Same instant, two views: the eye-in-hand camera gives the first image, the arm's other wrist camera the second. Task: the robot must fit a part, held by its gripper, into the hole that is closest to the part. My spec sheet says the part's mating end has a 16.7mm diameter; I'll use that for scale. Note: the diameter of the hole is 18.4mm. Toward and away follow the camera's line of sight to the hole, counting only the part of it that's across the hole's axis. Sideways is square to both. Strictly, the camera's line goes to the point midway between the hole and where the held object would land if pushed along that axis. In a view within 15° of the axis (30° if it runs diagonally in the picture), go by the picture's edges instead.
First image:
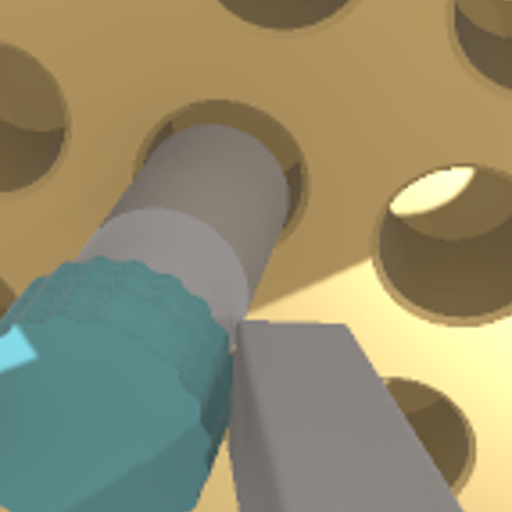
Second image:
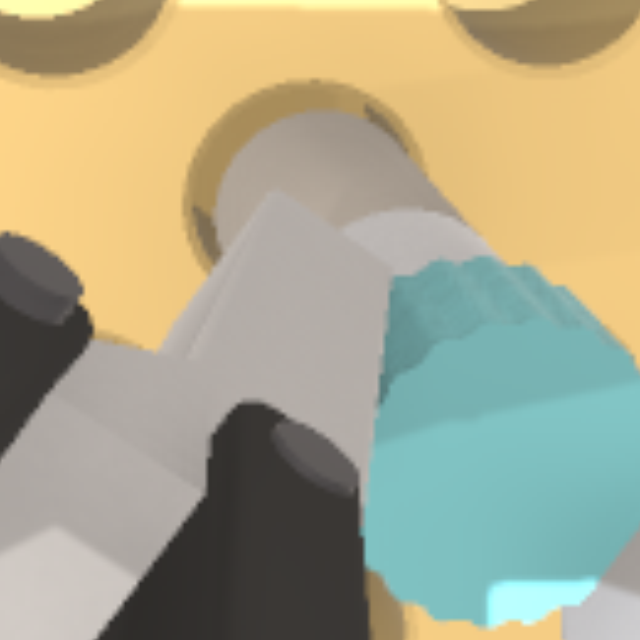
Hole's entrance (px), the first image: (220, 183)
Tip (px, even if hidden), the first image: (216, 191)
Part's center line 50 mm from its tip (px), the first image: (90, 416)
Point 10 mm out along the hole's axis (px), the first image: (209, 217)
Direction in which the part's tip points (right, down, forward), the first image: [0.27, -0.38, 0.89]
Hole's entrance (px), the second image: (307, 202)
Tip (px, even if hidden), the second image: (314, 207)
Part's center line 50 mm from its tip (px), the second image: (496, 455)
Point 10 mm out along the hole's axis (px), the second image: (328, 237)
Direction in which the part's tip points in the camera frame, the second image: [-0.27, -0.38, 0.89]
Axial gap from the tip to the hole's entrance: 2 mm
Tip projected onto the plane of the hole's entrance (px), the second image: (311, 201)
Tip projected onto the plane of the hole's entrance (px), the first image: (218, 185)

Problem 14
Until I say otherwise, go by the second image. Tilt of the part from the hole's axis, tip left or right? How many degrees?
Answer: Left, 2°

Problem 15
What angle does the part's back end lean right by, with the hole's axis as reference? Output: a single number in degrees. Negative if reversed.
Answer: 2

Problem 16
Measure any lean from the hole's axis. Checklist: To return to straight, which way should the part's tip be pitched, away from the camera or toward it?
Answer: The tip should be pitched 4° away from the camera.
